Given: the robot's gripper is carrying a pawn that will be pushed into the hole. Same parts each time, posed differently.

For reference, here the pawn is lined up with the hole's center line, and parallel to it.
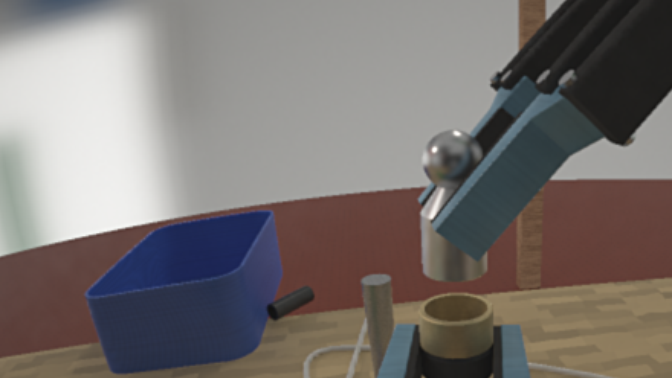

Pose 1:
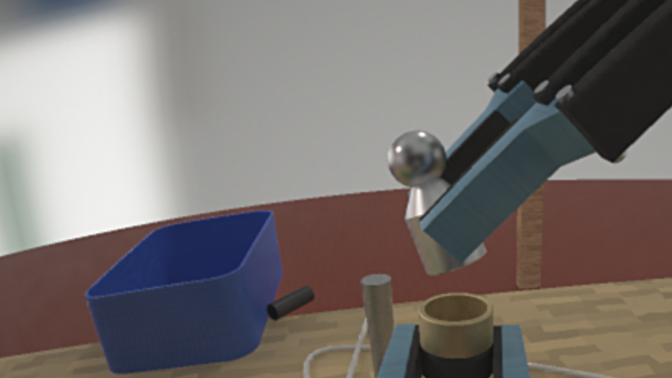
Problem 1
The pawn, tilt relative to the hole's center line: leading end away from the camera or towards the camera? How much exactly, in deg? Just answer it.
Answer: 9 deg towards

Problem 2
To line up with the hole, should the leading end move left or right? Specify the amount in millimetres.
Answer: 1 mm left

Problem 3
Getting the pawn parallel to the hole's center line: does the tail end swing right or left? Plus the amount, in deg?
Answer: 19 deg right

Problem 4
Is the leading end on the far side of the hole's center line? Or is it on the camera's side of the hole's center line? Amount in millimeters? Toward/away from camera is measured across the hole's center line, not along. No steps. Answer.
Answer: 2 mm to the far side

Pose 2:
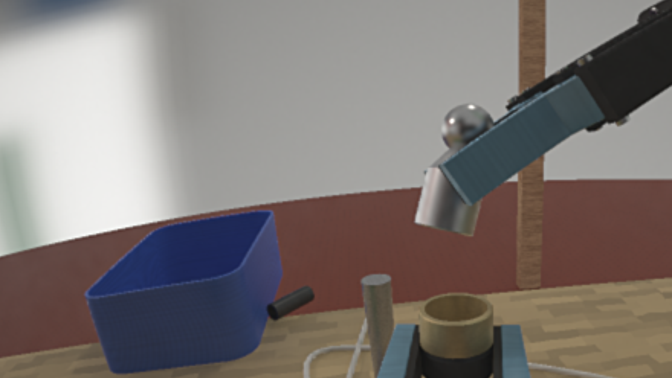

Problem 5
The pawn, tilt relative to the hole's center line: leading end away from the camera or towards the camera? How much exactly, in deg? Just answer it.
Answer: 16 deg towards

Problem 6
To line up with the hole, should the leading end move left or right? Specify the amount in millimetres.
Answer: 3 mm right

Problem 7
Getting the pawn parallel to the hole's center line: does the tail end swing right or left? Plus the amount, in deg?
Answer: 14 deg left

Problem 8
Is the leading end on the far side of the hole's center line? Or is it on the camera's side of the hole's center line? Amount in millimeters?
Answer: 14 mm to the far side

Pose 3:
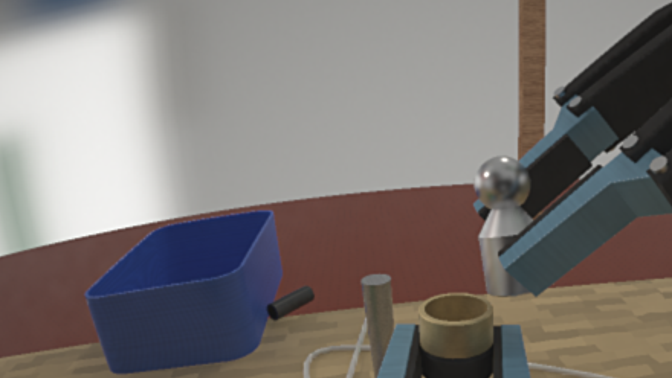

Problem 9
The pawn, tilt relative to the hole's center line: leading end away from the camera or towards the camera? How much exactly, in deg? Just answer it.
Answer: 11 deg towards

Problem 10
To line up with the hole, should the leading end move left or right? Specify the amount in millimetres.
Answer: 19 mm left

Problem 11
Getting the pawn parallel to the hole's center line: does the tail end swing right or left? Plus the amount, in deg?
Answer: 9 deg right

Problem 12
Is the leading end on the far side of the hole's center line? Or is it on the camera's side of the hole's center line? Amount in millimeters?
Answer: 5 mm to the far side

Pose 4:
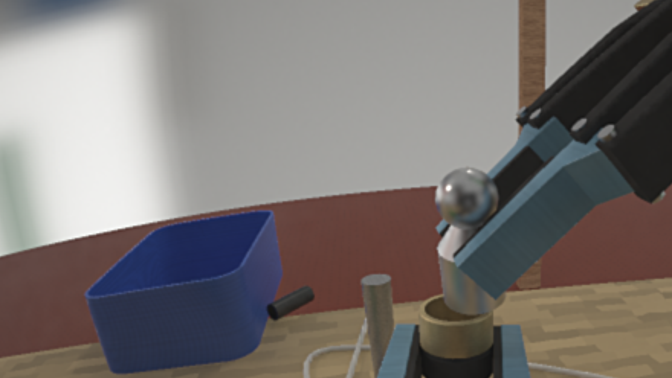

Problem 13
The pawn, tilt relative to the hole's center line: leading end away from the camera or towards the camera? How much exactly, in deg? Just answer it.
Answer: 12 deg away

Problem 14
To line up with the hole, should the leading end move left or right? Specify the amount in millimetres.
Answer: 6 mm left

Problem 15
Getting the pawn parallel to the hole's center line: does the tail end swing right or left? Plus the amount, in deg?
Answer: 4 deg right

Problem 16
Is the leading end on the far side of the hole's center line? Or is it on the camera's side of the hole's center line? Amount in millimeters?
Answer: 1 mm to the far side

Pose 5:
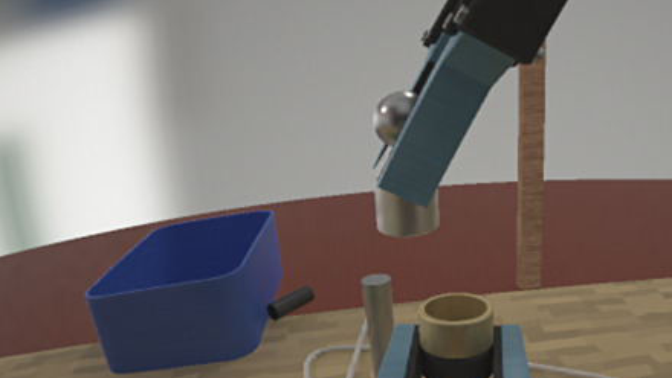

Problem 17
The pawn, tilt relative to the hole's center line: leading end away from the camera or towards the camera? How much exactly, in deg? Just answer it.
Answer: 4 deg away

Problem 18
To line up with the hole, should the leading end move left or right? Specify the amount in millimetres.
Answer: 13 mm right

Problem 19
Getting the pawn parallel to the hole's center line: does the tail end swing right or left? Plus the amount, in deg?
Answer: 0 deg

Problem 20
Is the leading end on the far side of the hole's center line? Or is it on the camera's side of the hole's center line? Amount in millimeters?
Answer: 11 mm to the far side

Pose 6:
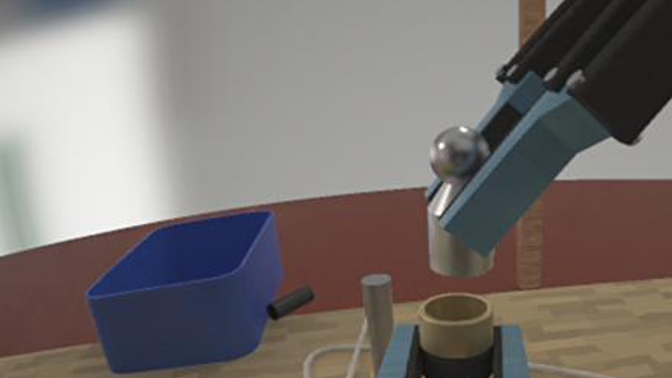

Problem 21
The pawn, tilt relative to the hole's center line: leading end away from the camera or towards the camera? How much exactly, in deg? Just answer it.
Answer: 2 deg away

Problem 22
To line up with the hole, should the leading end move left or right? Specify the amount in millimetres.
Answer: 2 mm left

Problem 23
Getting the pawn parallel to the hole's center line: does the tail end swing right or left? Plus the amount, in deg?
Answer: 0 deg

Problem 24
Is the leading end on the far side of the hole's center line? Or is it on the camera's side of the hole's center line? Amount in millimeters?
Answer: 2 mm to the far side

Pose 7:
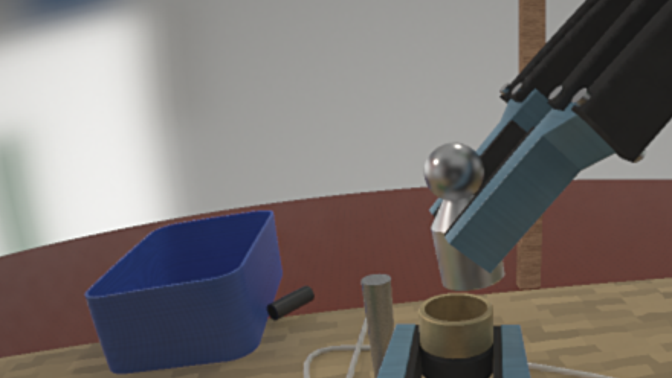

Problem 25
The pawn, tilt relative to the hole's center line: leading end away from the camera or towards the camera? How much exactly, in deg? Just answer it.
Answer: 2 deg towards

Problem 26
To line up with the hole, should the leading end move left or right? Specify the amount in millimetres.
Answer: 5 mm left

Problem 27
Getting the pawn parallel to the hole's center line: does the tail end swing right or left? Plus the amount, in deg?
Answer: 9 deg right

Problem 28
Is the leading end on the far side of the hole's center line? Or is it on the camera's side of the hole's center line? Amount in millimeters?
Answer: 1 mm to the far side
